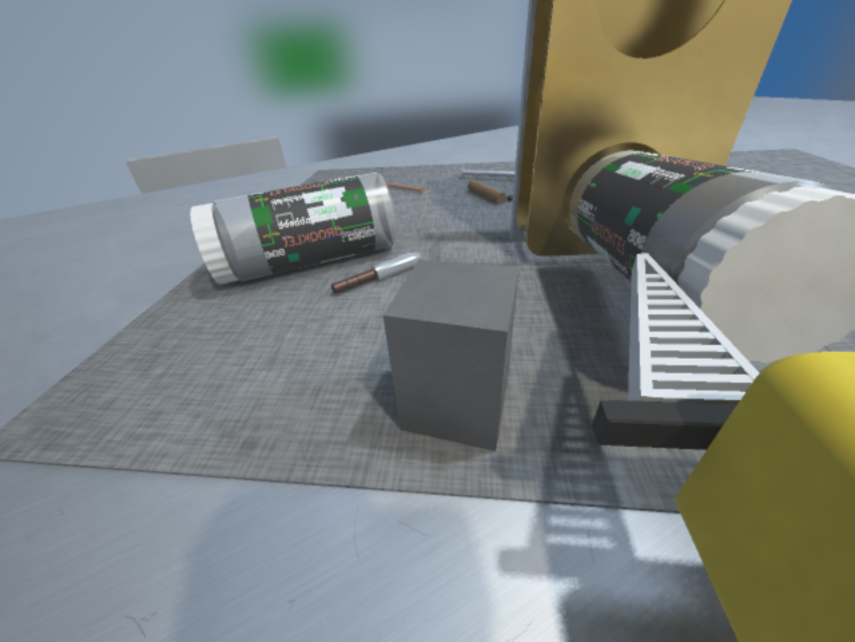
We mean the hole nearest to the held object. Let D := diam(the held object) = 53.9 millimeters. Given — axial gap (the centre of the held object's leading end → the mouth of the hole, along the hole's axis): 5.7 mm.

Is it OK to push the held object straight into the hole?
Not yet. Swing the held object's tail end 7.6° down in the image, pivoting on its leading end. Then push it straight in.
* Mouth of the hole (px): (614, 196)
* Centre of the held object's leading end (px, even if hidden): (616, 201)
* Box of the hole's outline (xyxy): [562, 142, 668, 241]
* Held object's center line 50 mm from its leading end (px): (661, 223)
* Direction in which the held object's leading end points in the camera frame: [0.06, -0.48, 0.88]
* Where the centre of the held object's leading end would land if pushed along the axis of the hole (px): (612, 198)
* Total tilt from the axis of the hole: 7.6°
